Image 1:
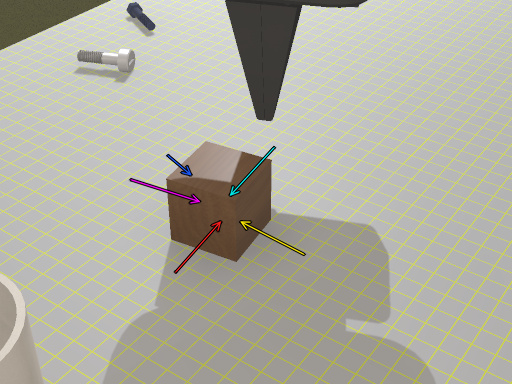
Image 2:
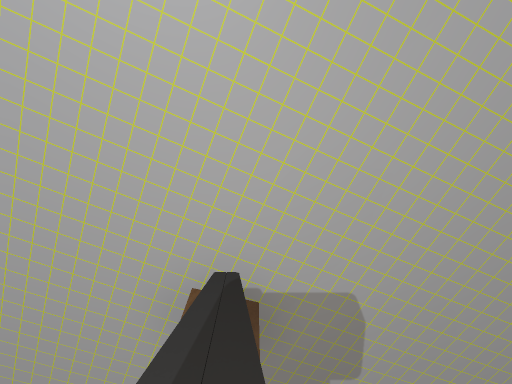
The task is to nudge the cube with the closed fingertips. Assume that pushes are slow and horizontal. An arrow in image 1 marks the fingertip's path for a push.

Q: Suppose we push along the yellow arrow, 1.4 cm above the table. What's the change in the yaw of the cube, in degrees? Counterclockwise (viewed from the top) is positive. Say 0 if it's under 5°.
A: 0
